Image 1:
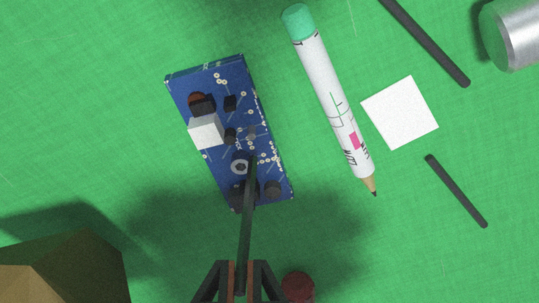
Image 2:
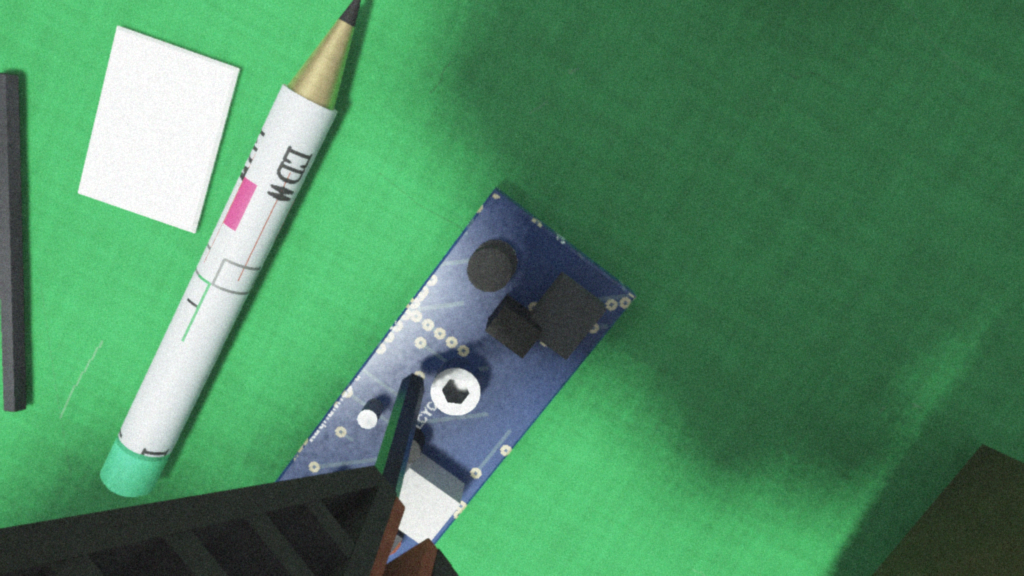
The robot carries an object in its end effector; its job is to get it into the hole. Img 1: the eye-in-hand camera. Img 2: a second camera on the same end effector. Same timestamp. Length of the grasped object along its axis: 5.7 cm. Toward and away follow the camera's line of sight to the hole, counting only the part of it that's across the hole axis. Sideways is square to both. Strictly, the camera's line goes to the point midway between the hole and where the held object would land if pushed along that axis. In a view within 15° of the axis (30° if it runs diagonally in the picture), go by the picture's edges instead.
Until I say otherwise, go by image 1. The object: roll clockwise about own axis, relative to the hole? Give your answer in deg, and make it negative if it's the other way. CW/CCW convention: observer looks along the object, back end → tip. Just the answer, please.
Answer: 18
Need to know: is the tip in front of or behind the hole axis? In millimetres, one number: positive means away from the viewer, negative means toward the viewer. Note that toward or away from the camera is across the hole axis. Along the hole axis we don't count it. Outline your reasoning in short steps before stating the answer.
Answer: Image 1: tip at (253, 158), hole at (240, 166)
Image 2: tip at (413, 383), hole at (455, 391)
Let g be the gap along the axis, d the offset away from image 1's camera, and s the offset to the right in image 1
s ≈ 4.7 mm
In image 1 it looks -3.5 mm out along the axis: 0.66 g + 0.75 d - 0.02 s = -3.5
In image 2 it looks 0.7 mm out along the axis: 0.33 g - 0.72 d - 0.6 s = 0.7
Solving: g = 0.3 mm, d = -4.8 mm
Answer: -4.8
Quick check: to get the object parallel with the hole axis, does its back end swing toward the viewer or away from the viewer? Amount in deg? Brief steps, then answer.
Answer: If it were straight, the object would be seen about 40° from end-on
It's seen about 41° from end-on
Its back end leans 41 - 40 = 1° away from the viewer, so its tip points toward the viewer
Answer: Toward, 1°
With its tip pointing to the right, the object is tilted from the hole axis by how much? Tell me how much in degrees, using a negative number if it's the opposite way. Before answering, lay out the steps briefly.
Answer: Tip at (253, 158)
50 mm back along its center line: (241, 271)
If it were straight, that would be at (252, 269)
The difference has a component of 10.9 px to the left
At about 3.49 px/mm, that's 10.9 / 3.49 = 3.1 mm
Its back end leans asin(3.1 / 50) = 4° that way, so its tip points to the right
Answer: 4
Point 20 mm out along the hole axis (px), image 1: (239, 204)
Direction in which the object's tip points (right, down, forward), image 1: [0.04, -0.64, 0.77]
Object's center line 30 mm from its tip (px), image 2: (389, 470)
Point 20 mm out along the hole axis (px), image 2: (440, 440)
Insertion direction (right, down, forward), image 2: [0.03, -0.20, 0.98]
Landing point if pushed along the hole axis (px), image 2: (413, 383)
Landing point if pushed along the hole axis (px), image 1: (253, 157)
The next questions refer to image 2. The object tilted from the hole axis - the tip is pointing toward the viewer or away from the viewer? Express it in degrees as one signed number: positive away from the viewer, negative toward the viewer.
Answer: -1
